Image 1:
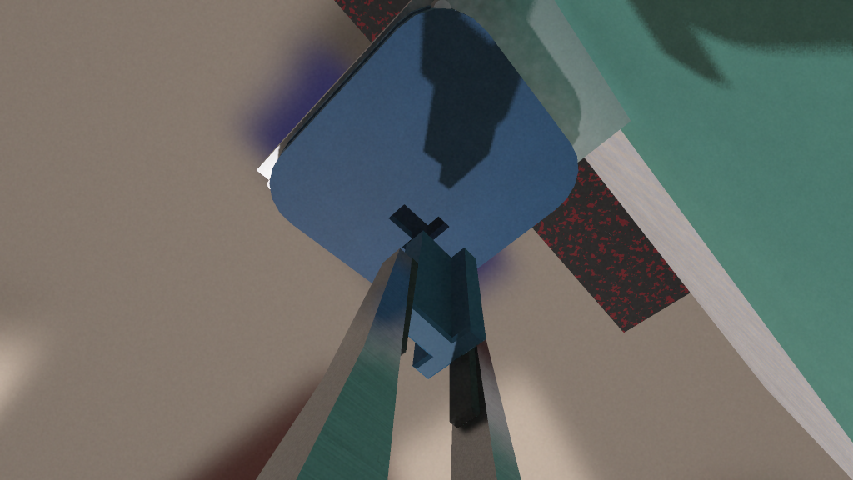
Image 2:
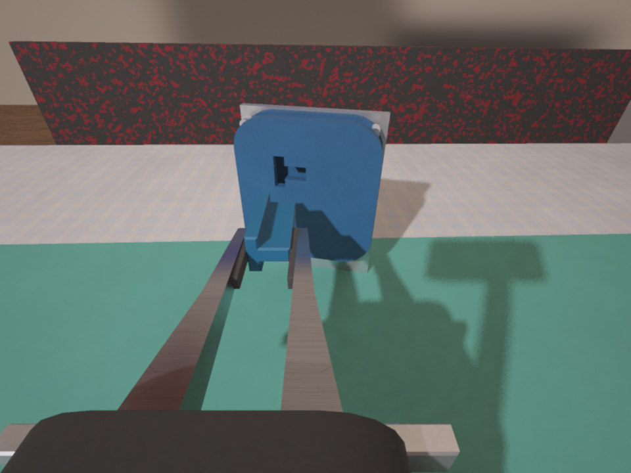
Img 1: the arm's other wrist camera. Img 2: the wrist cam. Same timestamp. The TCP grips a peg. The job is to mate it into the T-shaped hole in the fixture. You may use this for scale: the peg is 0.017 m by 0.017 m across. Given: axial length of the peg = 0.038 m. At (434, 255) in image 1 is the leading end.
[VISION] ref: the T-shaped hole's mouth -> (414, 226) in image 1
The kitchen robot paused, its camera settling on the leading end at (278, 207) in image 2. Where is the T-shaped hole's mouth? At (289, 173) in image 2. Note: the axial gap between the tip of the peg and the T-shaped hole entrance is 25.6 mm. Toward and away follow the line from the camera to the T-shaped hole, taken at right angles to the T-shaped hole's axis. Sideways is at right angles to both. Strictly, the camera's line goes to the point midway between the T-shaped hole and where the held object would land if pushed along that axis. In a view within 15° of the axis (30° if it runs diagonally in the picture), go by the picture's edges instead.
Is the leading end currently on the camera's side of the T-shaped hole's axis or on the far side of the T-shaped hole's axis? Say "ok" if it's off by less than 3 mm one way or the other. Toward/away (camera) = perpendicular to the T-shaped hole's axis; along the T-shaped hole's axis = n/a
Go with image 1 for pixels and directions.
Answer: camera's side
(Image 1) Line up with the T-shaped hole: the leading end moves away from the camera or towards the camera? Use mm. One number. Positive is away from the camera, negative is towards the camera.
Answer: +4.5
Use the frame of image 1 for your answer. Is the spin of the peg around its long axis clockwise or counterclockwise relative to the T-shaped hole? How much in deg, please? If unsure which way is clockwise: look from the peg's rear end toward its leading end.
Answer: counterclockwise, 1 deg
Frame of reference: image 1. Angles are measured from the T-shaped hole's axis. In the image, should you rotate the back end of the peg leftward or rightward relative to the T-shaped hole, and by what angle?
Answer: Rightward, 7°
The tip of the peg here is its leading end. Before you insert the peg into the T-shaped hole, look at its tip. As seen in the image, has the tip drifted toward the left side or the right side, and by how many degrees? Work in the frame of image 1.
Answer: The right side, 7 degrees
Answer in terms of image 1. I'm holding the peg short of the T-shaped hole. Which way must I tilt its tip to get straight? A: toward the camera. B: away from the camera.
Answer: A
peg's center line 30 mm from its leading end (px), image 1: (430, 316)
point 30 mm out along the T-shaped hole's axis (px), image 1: (419, 279)
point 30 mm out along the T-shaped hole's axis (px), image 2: (273, 198)
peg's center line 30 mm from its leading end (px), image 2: (270, 243)
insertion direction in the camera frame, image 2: [0.18, -0.56, 0.81]
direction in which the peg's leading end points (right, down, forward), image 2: [0.00, -0.56, 0.83]
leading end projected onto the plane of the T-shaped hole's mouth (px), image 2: (291, 184)
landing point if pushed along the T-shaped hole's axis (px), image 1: (427, 213)
